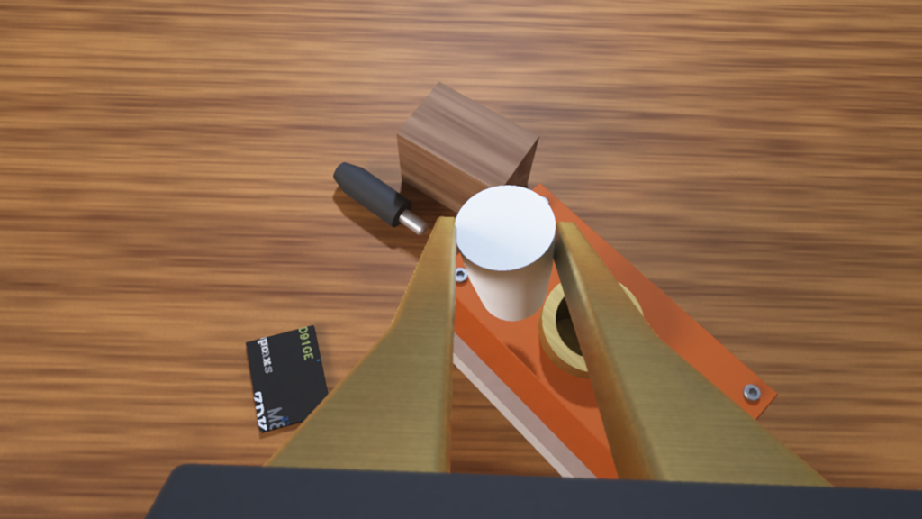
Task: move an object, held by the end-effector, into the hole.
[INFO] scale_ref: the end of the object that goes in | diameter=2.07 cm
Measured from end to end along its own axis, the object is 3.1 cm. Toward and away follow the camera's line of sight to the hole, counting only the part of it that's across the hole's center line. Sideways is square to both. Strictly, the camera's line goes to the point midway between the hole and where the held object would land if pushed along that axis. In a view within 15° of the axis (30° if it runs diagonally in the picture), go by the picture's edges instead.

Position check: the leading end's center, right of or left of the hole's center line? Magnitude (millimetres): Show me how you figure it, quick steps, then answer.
Leading end at (513, 291), hole at (593, 321)
Gap along the axis ≈ 10.6 mm
Pushed straight in, it lands at (509, 304)
Its miss has a component of 82.8 px left
Scale that way ≈ 3.71 px/mm
Offset = 82.8 / 3.71 = 22.3 mm
=> 22.3 mm left
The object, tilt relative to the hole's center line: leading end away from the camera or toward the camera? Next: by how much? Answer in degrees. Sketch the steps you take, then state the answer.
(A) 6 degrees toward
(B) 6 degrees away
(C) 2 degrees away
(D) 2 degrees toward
Leading end at (513, 291)
30 mm back along its center line: (504, 227)
If it were straight, that would be at (527, 243)
The difference has a component of 5.1 px away from the camera
At about 4.2 px/mm, that's 5.1 / 4.2 = 1.2 mm
Its upper end leans asin(1.2 / 30) = 2° that way, so its leading end points toward the camera
=> D
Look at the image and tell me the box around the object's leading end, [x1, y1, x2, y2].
[481, 263, 546, 320]
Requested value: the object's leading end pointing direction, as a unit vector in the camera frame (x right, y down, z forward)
[0.13, 0.50, 0.85]
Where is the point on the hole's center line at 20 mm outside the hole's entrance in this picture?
(611, 297)
